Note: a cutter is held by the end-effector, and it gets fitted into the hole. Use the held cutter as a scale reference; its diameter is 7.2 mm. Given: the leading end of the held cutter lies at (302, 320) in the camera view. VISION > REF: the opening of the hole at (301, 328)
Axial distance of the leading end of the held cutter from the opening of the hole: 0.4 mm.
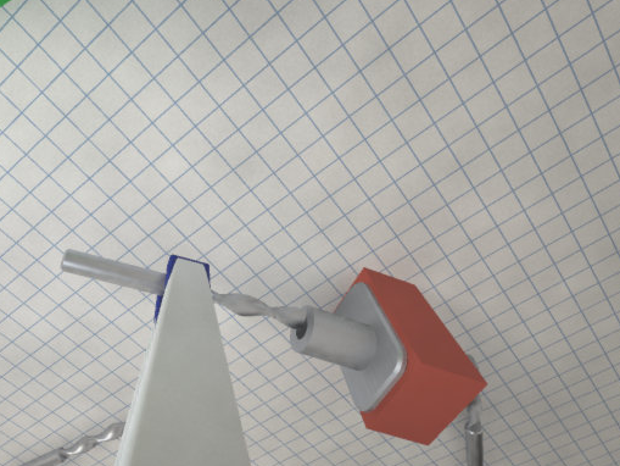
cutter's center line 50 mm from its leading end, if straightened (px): (161, 275)
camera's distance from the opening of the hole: 15.8 cm
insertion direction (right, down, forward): [0.93, 0.32, 0.17]

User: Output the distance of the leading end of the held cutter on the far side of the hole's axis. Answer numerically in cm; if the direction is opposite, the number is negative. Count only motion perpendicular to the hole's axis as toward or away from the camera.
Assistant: 0.03

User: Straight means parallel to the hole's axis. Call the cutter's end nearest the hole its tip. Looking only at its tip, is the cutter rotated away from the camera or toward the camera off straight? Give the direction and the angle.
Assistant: Toward the camera, 2°

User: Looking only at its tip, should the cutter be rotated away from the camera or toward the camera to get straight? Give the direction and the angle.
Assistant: Away from the camera, 2°
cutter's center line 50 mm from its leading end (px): (158, 283)
